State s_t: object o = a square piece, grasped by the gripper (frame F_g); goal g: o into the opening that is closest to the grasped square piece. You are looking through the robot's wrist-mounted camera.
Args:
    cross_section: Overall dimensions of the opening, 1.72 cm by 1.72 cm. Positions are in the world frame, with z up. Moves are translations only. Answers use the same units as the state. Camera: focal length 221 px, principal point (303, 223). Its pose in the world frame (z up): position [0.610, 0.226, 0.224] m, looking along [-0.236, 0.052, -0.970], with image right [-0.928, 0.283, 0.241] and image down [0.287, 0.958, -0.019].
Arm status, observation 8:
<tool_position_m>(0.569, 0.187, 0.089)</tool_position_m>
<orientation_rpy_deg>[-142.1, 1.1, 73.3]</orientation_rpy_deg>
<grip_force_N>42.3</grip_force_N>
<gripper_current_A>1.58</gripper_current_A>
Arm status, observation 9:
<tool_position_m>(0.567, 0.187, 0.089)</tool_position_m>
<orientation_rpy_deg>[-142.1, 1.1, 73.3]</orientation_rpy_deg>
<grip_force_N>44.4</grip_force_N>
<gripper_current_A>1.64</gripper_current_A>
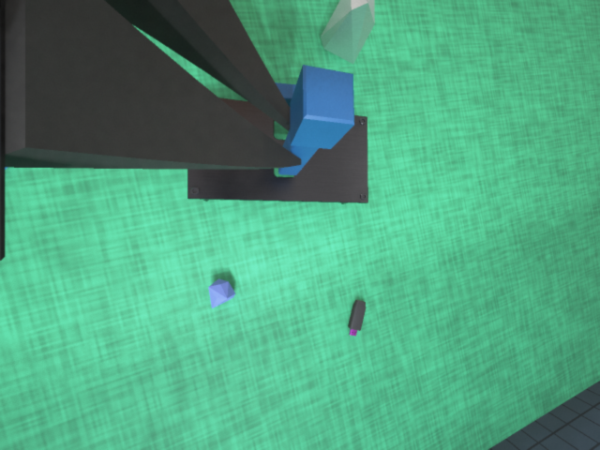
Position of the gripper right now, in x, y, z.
(0.567, 0.187, 0.089)
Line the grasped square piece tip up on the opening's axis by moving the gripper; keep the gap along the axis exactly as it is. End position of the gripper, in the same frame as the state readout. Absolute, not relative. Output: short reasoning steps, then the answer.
Now at (0.567, 0.187, 0.089)
Move by (0.000, -0.002, 0.000)
x: 0.567 + 0.000 = 0.567
y: 0.187 - 0.002 = 0.185
z: 0.089 + 0.000 = 0.089
Answer: (0.567, 0.185, 0.089)
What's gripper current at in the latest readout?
1.64 A
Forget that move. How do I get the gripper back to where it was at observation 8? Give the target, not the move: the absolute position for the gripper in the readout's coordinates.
(0.569, 0.187, 0.089)
